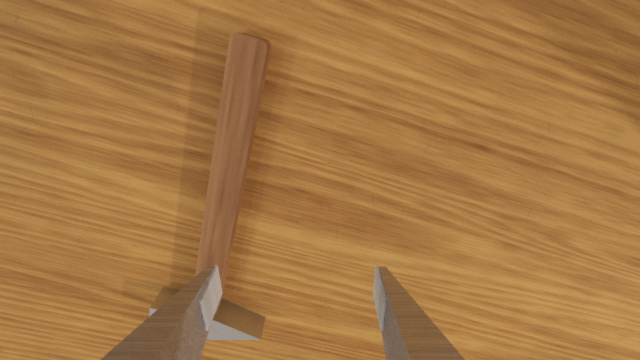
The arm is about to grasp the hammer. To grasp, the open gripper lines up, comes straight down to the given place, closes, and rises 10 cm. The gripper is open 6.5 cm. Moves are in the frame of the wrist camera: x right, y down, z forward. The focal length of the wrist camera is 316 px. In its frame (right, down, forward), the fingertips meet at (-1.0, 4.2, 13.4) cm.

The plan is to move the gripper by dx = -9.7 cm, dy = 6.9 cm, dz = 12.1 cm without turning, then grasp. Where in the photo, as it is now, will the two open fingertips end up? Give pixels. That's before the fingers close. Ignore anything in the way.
(148, 317) and (228, 317)

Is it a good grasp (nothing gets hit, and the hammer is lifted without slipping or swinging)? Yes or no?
No

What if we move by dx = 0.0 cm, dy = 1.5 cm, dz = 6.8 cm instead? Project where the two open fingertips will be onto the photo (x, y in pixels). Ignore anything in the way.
(253, 269) and (355, 269)

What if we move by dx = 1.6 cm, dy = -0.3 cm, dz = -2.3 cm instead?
(245, 290) and (430, 290)

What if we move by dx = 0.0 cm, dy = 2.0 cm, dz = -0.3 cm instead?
(218, 328) and (374, 328)

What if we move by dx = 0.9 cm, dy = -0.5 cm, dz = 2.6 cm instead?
(253, 253) and (382, 253)
